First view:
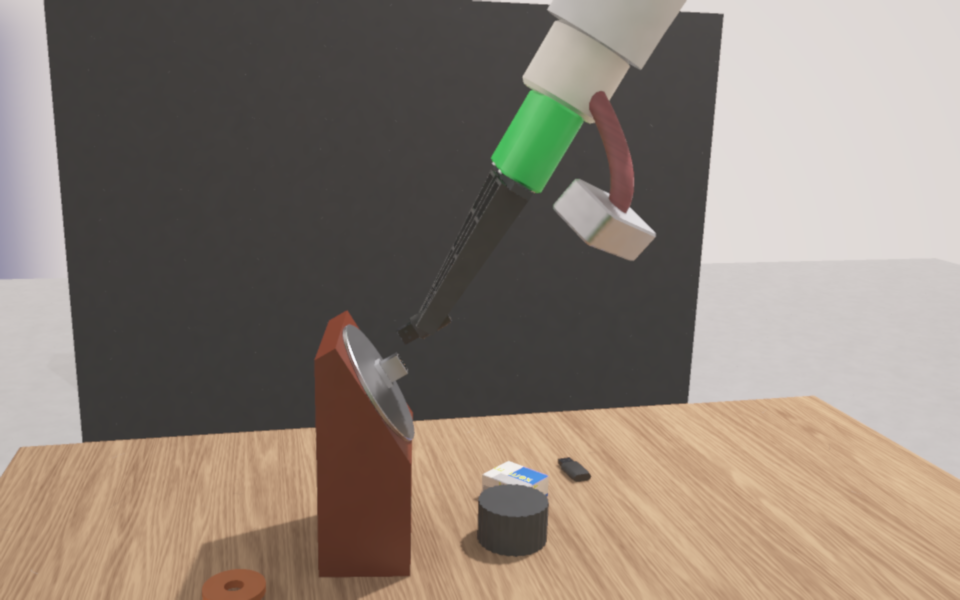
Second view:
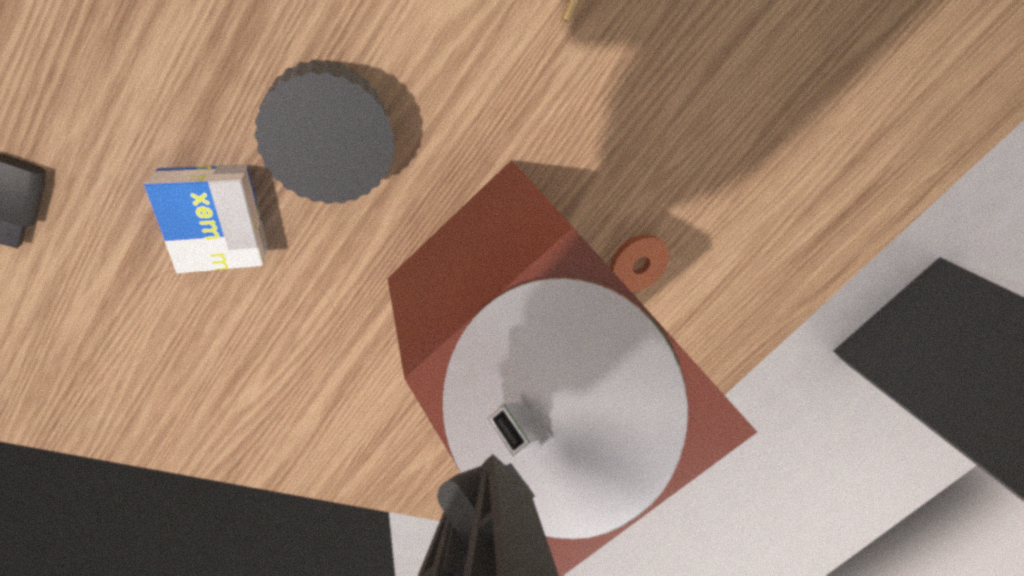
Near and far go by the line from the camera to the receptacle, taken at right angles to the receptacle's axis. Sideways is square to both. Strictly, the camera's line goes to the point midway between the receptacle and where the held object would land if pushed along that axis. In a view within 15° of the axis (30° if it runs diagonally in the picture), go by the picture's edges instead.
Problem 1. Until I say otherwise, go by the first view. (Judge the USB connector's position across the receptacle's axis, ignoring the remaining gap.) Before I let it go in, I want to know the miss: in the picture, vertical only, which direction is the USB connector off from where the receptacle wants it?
Up
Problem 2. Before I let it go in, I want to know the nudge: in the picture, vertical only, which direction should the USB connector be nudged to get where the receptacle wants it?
Down
